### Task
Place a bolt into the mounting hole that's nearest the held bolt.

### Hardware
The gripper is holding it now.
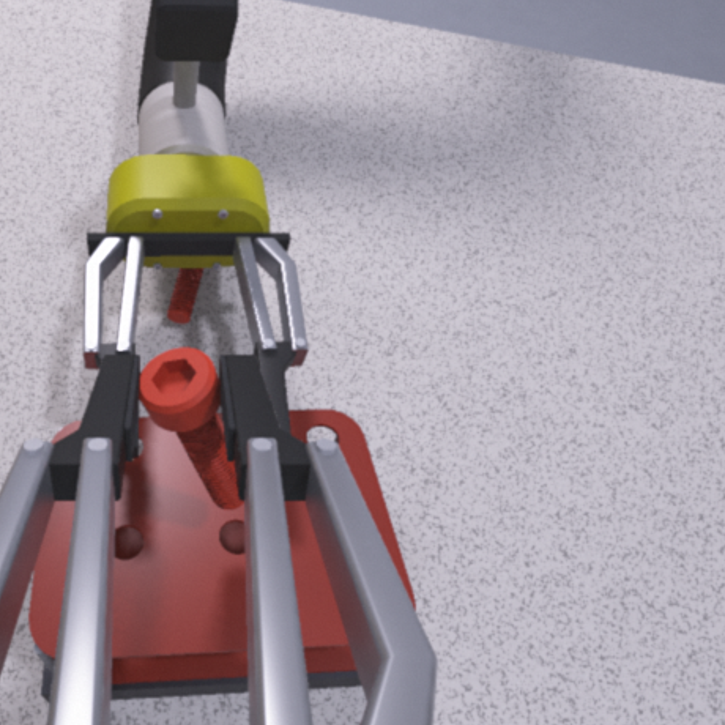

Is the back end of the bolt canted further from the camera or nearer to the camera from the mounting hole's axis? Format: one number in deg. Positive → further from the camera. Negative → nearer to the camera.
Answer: -4
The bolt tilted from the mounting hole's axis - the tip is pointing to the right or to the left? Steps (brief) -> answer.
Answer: Tip at (230, 492)
50 mm back along its center line: (198, 427)
If it were straight, that would be at (239, 422)
The difference has a component of 39.2 px to the left
At about 2.97 px/mm, that's 39.2 / 2.97 = 13.2 mm
Its back end leans asin(13.2 / 50) = 15° that way, so its tip points to the right
Answer: right
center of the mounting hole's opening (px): (236, 536)
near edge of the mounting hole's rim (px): (234, 554)
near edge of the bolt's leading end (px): (228, 509)
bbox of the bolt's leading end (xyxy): [213, 476, 247, 509]
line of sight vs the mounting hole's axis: 24°
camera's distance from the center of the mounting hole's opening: 26.4 cm
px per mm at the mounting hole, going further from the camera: 2.1
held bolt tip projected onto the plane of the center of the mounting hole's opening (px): (225, 529)
